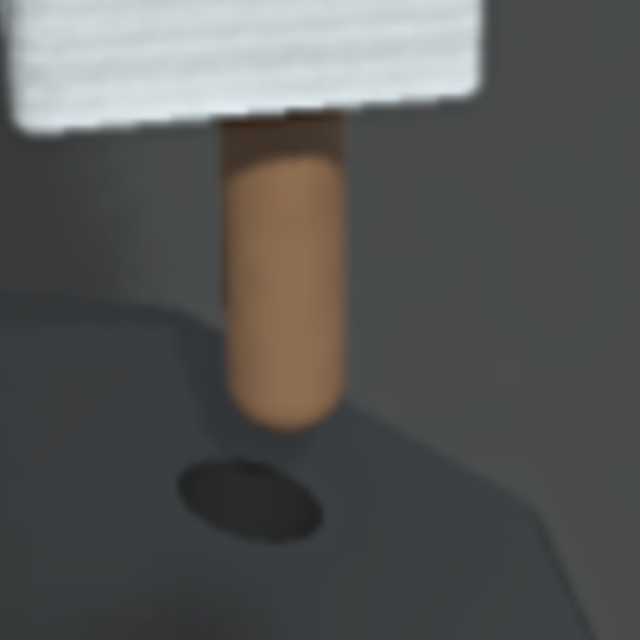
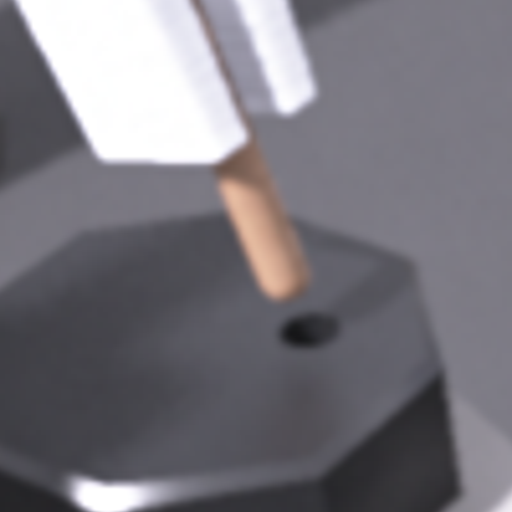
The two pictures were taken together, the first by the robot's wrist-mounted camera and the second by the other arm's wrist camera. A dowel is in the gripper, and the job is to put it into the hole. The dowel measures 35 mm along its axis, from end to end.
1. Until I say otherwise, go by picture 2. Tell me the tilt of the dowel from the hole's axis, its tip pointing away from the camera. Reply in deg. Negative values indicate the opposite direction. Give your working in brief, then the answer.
If it were straight, the dowel would be seen about 57° from end-on
It's seen about 69° from end-on
Its top leans 69 - 57 = 12° farther from the camera, so its tip points closer to the camera
So: -12
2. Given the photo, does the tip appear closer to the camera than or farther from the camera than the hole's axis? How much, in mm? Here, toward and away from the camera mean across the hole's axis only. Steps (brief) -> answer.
Picture 2: tip at (293, 297), hole at (309, 330)
Picture 1: tip at (286, 423), hole at (250, 500)
Let g be the gap along the axis, d the offset away from picture 2's camera, and s the offset to the right in picture 2
s ≈ -1.0 mm
In picture 2 it looks 3.6 mm out along the axis: 0.84 g + 0.55 d = 3.6
In picture 1 it looks 0.5 mm across the axis (right is positive): -0.9 d + 0.43 s = 0.5
Solving: g = 5.0 mm, d = -1.0 mm
So: 1.0 mm closer
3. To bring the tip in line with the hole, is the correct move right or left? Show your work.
Tip at (293, 297), hole at (309, 330)
Gap along the axis ≈ 5.0 mm
Pushed straight in, it lands at (301, 337)
Its miss has a component of 9.1 px left
Scale that way ≈ 9.5 px/mm
Offset = 9.1 / 9.5 = 1.0 mm
So: Right
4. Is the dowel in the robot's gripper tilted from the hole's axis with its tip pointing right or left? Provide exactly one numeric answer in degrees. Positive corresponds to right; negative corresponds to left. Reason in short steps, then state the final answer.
Tip at (293, 297)
10 mm back along its center line: (256, 208)
If it were straight, that would be at (276, 212)
The difference has a component of 18.0 px left
At about 9.99 px/mm, that's 18.0 / 9.99 = 1.8 mm
Its top leans asin(1.8 / 10) = 10° that way, so its tip points right
So: 10
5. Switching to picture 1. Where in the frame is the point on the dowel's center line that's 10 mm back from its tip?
(282, 218)
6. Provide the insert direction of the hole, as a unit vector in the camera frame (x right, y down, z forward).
[-0.23, 0.83, 0.50]
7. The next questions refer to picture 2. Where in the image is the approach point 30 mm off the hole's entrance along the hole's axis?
(256, 66)
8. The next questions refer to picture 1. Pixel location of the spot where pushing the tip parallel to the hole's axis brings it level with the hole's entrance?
(258, 518)
